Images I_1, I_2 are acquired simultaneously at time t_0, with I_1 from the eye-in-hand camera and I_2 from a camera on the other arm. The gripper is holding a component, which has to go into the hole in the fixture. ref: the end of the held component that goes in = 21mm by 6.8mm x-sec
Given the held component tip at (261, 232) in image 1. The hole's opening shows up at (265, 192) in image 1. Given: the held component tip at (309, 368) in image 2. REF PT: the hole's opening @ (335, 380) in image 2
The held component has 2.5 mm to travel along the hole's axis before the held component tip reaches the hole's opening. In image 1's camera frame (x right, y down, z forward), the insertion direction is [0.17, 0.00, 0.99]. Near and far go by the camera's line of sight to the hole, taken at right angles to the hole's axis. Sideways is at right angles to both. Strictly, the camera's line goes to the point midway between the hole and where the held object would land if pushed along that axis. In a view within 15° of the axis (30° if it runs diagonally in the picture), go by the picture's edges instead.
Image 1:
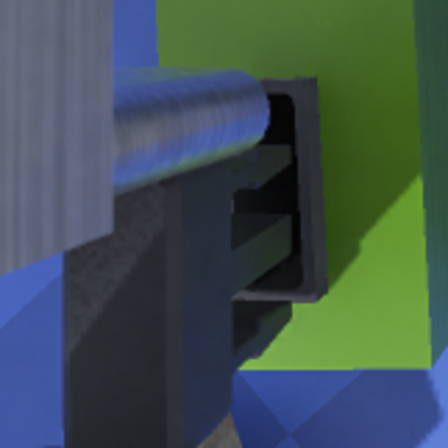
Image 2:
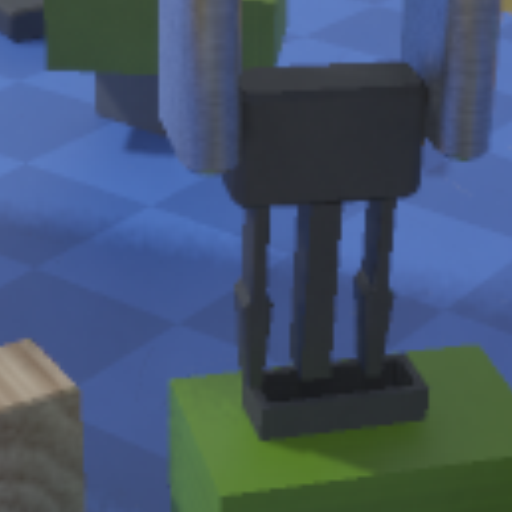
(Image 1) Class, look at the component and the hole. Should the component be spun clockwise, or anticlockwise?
anticlockwise
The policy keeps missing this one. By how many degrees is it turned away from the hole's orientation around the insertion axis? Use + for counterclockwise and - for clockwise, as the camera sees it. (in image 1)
-2.6°
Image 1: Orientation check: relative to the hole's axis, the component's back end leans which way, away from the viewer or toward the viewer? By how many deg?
toward, 1.9°
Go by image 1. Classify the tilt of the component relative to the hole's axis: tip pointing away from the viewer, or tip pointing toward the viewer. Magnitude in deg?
away, 1.9°
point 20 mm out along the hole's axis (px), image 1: (206, 220)
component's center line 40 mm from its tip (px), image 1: (135, 312)
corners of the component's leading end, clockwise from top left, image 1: (229, 144), (291, 145), (292, 320), (230, 318)
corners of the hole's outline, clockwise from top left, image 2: (253, 375), (399, 358), (417, 385), (268, 403)
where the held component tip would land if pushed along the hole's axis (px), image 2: (308, 383)
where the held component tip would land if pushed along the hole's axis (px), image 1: (267, 228)
